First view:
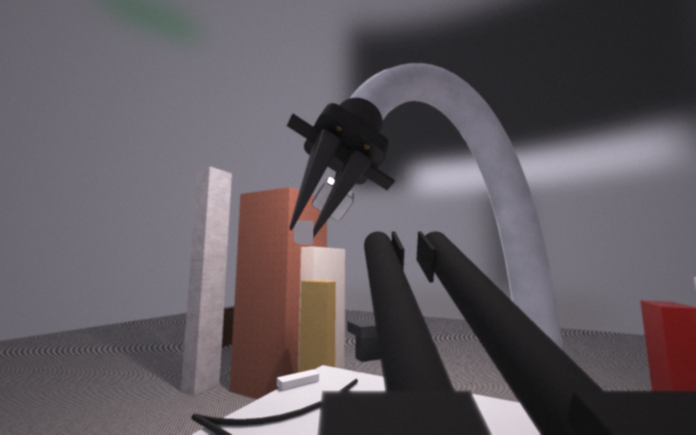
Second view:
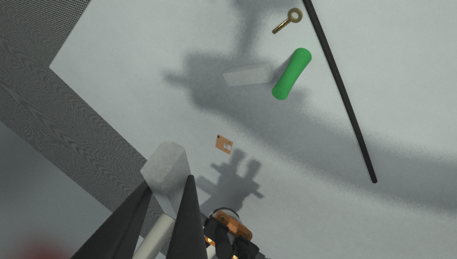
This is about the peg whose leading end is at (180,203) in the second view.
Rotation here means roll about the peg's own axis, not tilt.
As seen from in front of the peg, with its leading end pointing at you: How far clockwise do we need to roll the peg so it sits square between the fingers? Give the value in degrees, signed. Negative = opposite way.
28.6
